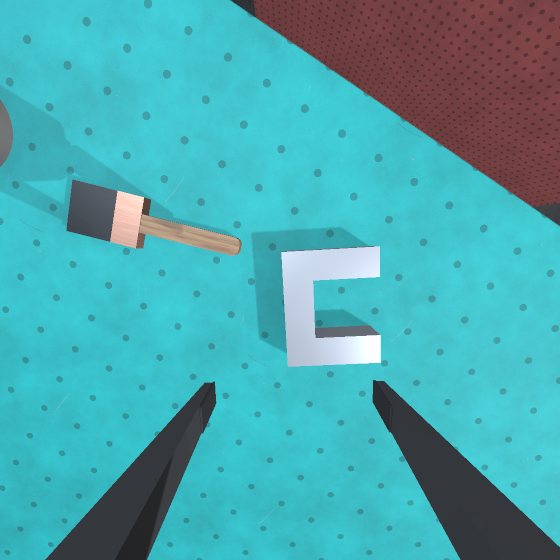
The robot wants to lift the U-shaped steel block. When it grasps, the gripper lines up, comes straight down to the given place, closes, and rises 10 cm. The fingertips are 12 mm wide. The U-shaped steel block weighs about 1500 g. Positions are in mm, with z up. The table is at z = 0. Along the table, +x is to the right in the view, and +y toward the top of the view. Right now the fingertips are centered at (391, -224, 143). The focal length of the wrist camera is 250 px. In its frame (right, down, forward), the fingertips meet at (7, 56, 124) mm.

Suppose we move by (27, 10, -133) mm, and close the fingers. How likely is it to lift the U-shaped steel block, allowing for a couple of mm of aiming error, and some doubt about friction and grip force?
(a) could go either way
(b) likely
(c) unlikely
a
